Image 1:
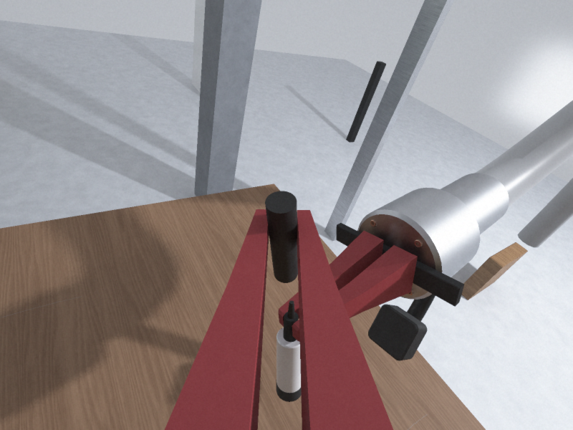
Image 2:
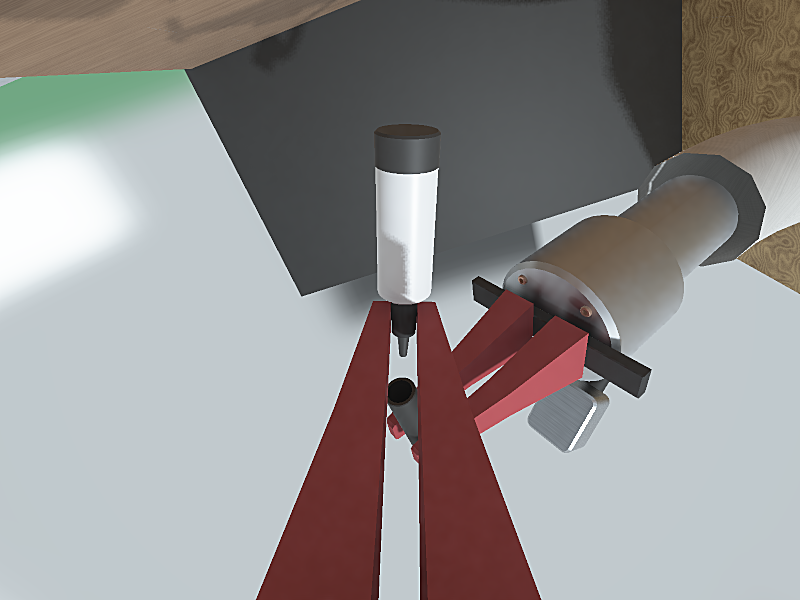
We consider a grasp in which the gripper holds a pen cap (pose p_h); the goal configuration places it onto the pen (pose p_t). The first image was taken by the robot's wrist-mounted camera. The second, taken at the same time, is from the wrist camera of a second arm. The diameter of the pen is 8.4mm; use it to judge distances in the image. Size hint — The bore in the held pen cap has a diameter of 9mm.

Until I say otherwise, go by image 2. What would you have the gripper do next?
Tilt the pen cap's tail end 15.4° left and 16.1° toward the camera, pivoting on its leading end. Move the pen cap 1.0 mm right and 3.3 mm toward the camera. Then slide it straight on.
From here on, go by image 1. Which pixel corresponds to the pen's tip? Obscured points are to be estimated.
(291, 302)
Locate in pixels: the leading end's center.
(285, 272)
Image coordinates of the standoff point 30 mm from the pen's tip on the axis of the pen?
(292, 252)
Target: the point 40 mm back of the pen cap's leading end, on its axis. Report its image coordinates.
(282, 217)
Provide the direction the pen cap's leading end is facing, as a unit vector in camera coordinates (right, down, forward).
[0.04, 0.68, 0.73]
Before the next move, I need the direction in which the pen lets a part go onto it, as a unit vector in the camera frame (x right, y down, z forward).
[-0.01, 0.90, 0.43]
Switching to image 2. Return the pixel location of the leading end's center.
(399, 391)
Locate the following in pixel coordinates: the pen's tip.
(403, 354)
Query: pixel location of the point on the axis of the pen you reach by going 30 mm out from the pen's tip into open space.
(401, 419)
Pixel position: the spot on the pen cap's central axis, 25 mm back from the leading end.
(416, 422)
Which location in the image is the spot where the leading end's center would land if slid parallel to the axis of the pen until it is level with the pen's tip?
(400, 348)
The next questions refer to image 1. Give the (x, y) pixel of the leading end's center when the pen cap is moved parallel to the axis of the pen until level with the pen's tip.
(285, 303)
